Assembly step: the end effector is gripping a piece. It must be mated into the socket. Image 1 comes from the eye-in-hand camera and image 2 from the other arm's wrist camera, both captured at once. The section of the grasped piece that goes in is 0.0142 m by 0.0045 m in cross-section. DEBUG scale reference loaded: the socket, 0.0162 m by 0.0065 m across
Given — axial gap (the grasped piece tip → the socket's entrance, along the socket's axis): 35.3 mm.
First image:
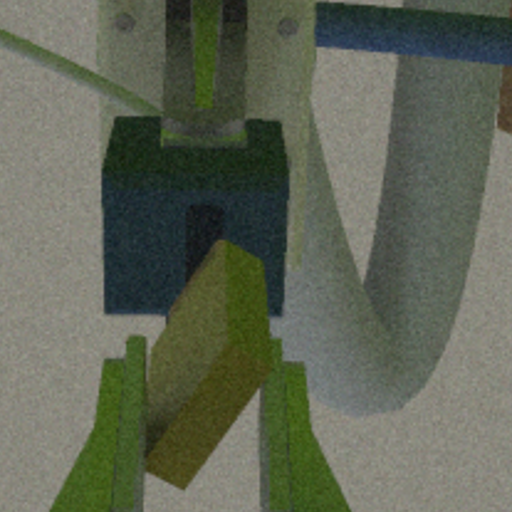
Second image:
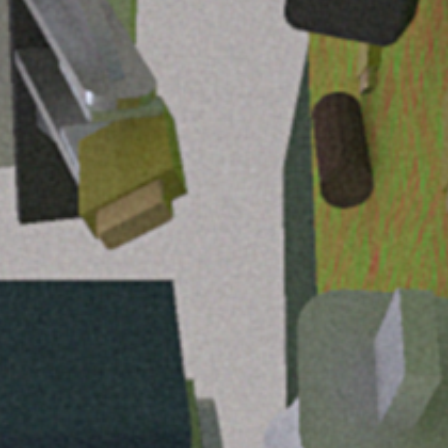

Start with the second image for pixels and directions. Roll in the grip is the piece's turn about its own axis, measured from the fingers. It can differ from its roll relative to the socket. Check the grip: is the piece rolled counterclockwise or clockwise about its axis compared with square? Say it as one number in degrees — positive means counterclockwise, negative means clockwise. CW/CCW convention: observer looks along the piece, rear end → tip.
-31
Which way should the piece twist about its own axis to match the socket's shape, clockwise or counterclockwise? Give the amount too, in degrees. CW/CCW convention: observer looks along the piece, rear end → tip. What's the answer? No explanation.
Counterclockwise, 31°
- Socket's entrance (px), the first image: (204, 248)
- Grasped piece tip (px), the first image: (206, 281)
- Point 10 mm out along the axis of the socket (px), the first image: (203, 271)
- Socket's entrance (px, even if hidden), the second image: (83, 349)
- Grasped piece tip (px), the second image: (135, 226)
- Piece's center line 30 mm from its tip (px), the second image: (128, 148)
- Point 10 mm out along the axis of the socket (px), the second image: (83, 311)
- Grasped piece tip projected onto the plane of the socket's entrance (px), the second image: (145, 347)
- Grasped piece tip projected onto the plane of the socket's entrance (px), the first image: (207, 197)
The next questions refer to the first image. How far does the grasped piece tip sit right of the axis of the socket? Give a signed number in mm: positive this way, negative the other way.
0.4
